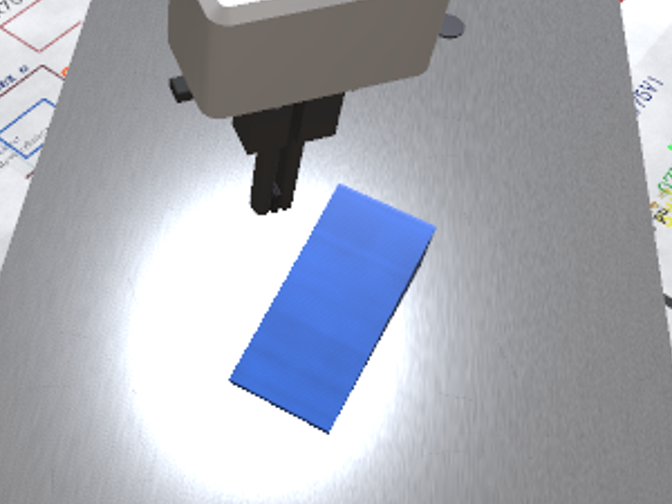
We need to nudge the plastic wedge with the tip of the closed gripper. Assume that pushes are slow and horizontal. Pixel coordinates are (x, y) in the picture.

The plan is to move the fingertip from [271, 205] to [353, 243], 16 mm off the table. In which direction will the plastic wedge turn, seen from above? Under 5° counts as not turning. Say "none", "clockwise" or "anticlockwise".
clockwise
